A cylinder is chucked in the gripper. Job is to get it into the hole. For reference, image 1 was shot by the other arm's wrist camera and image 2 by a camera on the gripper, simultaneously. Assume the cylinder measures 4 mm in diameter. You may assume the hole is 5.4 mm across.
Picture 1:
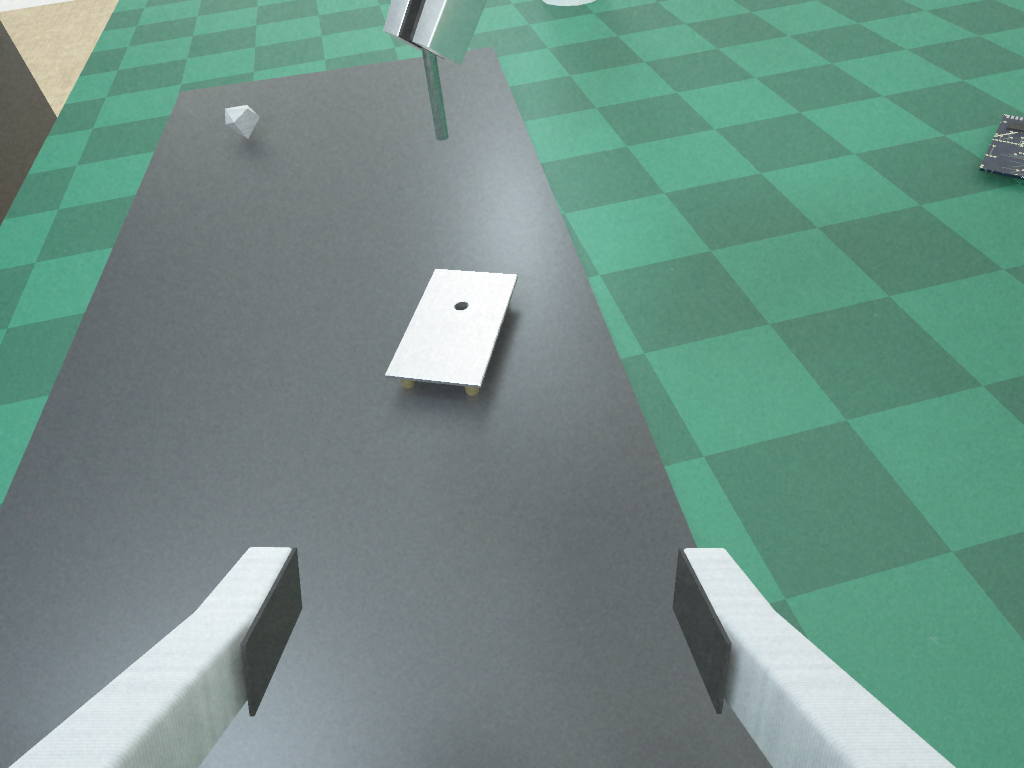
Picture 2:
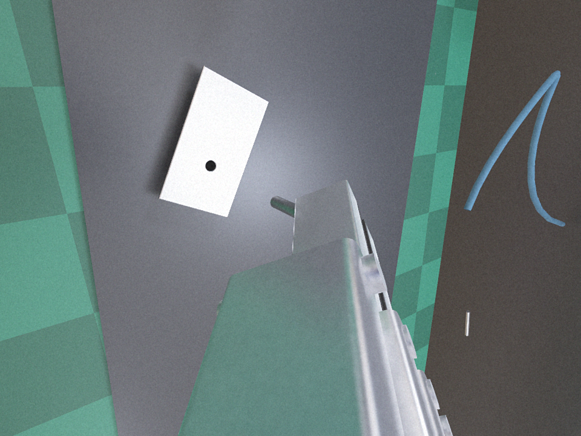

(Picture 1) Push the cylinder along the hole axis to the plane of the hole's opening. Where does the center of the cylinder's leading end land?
(468, 302)
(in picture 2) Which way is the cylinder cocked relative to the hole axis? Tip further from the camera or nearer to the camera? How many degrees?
0°
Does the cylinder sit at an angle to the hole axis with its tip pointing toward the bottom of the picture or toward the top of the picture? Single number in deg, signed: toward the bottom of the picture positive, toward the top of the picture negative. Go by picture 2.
0
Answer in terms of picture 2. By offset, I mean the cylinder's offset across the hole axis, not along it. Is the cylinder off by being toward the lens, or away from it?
Toward the lens, 2 mm.
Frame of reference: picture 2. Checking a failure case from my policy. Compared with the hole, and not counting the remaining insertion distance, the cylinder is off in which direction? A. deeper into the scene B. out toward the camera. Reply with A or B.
B
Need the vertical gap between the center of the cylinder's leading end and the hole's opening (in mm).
68
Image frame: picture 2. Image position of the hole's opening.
(211, 166)
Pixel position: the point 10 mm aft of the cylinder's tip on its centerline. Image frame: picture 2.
(292, 209)
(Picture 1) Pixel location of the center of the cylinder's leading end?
(442, 137)
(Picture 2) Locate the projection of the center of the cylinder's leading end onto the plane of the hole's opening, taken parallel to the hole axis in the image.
(205, 169)
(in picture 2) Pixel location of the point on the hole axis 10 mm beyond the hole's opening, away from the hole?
(218, 169)
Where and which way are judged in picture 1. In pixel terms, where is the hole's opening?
(461, 305)
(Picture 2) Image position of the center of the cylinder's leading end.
(275, 201)
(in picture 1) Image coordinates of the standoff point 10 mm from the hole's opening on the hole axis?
(457, 285)
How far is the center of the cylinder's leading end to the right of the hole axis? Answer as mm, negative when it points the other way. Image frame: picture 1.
+3
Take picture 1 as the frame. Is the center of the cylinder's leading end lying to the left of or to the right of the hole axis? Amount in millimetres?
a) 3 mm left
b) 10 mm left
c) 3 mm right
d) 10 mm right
c
